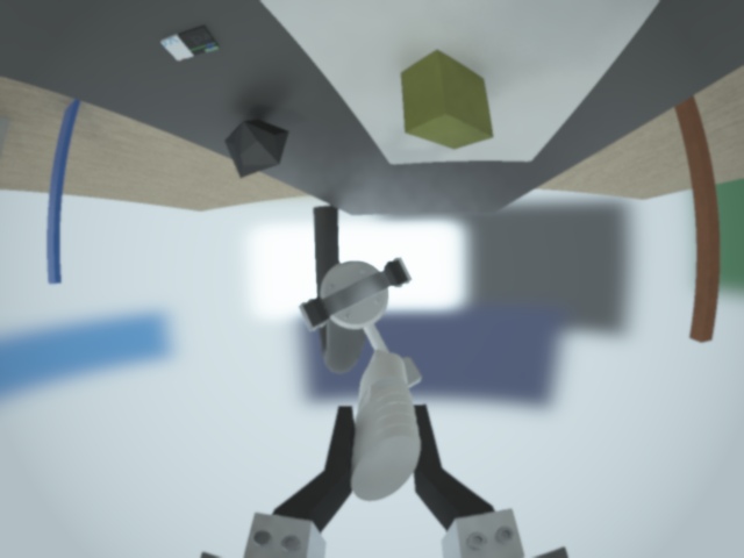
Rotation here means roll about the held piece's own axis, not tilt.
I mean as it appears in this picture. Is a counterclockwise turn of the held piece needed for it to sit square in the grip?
yes

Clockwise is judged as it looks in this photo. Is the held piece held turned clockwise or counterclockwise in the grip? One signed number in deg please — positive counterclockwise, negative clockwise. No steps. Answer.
-23

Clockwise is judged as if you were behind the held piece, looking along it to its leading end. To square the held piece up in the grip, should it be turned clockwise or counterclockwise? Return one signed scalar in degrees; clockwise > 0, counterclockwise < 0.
-23

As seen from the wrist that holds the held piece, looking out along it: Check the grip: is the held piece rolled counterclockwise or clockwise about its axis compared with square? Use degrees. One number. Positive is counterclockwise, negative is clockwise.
-23
